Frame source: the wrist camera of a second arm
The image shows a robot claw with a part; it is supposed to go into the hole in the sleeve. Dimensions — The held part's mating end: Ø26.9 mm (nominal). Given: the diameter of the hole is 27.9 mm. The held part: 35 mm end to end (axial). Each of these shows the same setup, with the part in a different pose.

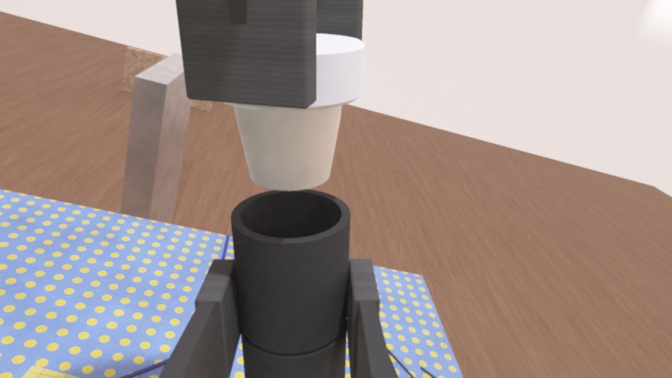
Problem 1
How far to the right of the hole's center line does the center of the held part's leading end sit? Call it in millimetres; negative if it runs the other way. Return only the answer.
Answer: 0.0

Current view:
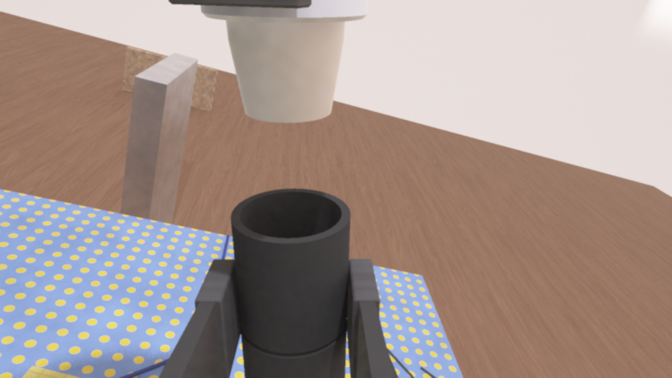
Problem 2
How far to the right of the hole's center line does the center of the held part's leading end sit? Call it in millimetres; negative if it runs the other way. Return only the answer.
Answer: 0.0

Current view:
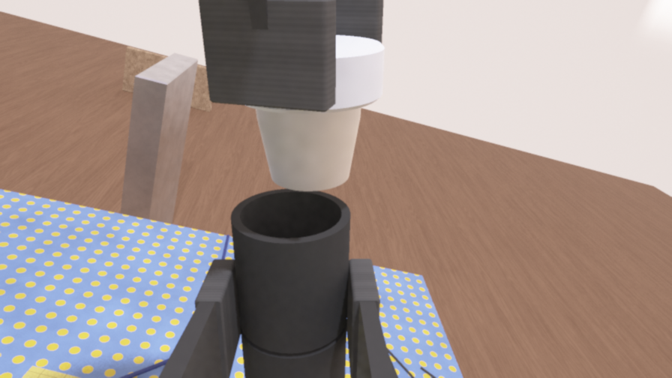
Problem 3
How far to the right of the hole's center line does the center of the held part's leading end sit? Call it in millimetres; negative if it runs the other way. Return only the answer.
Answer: 5.4

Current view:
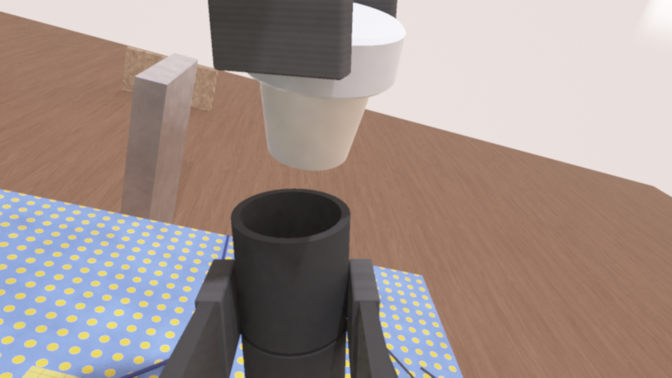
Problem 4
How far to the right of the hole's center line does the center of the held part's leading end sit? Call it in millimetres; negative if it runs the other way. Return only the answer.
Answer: 4.8

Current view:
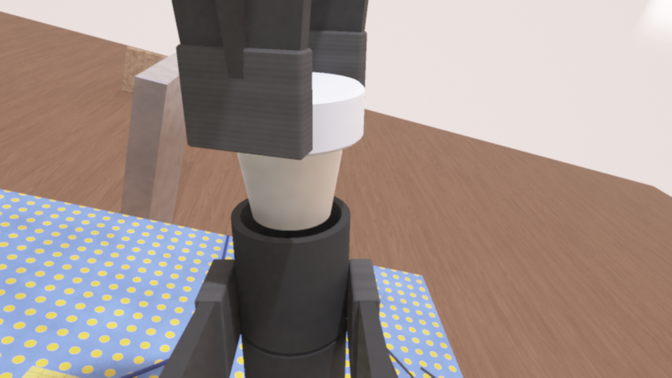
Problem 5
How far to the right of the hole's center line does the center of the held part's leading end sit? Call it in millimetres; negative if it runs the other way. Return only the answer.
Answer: 0.2

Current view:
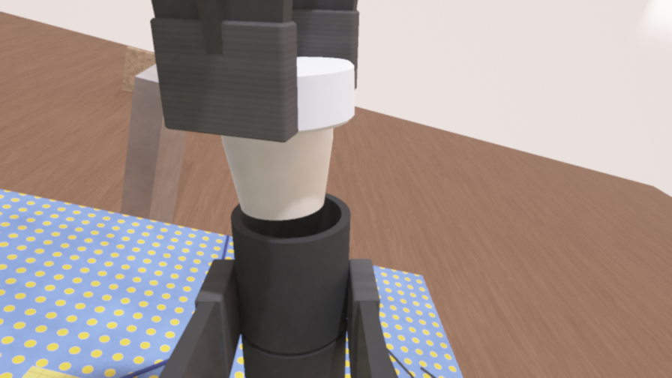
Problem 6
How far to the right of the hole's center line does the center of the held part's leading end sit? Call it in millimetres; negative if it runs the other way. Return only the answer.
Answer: -2.2

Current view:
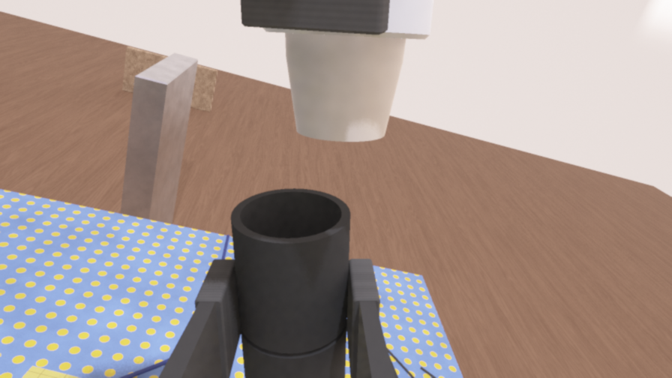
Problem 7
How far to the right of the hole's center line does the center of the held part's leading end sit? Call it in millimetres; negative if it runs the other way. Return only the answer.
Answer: 12.8

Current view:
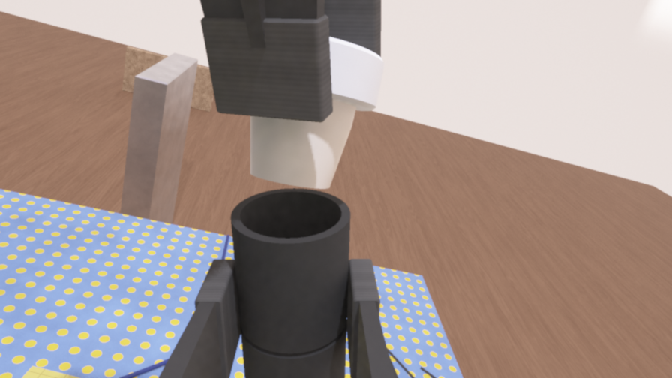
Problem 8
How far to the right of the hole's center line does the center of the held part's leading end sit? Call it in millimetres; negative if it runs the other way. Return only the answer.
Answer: 0.0
